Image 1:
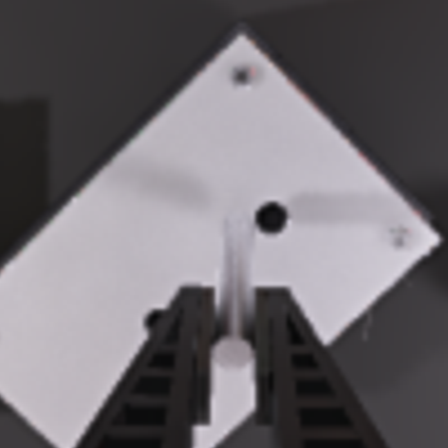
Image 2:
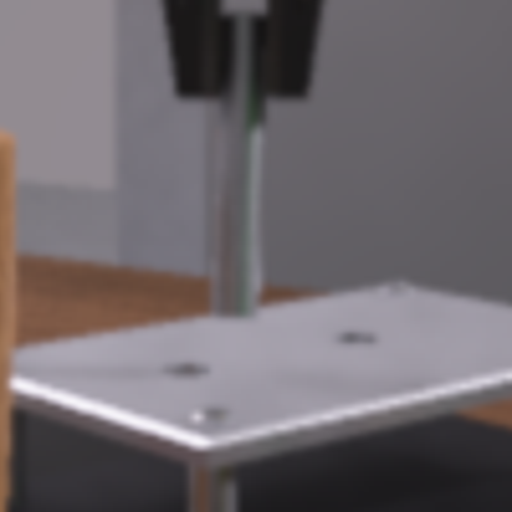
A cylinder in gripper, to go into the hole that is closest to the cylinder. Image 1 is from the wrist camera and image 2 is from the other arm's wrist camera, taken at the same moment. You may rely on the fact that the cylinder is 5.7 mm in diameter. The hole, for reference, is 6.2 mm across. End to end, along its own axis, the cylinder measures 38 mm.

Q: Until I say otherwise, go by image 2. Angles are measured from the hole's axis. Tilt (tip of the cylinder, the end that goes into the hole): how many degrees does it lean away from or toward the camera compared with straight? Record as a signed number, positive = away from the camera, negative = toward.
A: -16°
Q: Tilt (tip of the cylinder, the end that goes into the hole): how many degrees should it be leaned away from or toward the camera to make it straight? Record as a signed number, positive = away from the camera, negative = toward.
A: 16°
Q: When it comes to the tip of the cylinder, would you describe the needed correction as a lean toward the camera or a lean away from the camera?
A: Away
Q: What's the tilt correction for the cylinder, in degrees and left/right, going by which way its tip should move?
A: 2° right
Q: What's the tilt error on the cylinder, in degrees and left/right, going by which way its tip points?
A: 2° left
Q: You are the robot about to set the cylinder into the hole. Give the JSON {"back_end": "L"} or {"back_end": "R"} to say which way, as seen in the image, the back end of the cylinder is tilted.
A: {"back_end": "R"}
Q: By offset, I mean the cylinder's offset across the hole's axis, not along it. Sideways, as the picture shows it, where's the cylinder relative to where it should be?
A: Too far right
